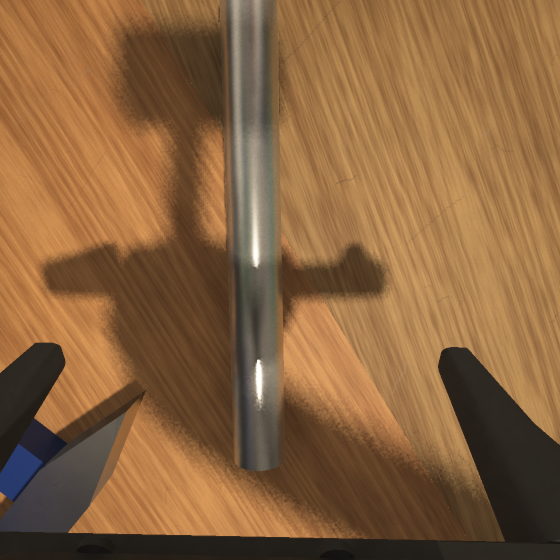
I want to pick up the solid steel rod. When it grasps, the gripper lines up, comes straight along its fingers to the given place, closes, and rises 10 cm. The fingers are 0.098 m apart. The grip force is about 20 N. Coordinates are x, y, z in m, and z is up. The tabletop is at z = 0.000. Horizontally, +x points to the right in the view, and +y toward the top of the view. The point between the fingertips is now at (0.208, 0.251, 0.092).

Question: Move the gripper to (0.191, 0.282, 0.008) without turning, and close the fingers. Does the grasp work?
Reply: Yes.
